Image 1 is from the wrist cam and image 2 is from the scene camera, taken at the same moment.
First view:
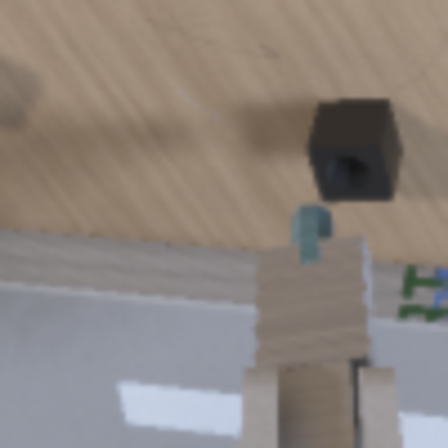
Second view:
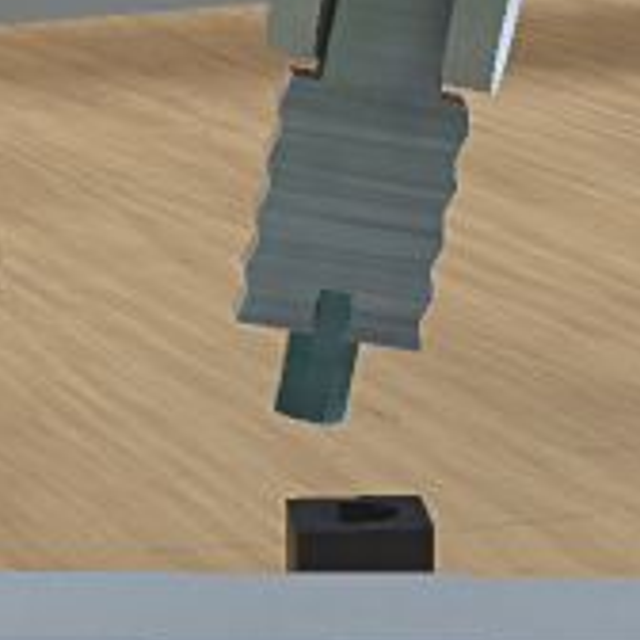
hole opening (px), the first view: (350, 174)
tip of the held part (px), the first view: (312, 217)
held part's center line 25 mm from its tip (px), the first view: (317, 406)
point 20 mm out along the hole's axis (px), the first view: (319, 313)
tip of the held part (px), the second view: (307, 414)
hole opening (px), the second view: (358, 513)
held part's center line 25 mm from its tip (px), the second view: (387, 33)
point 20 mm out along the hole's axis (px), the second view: (358, 209)
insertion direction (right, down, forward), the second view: [0.06, 0.96, 0.27]
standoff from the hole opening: 6.7 mm
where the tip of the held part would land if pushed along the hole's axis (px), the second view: (307, 514)
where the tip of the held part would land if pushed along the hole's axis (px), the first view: (322, 174)

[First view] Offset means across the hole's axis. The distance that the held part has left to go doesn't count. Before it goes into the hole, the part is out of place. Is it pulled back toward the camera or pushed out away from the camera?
Pushed out
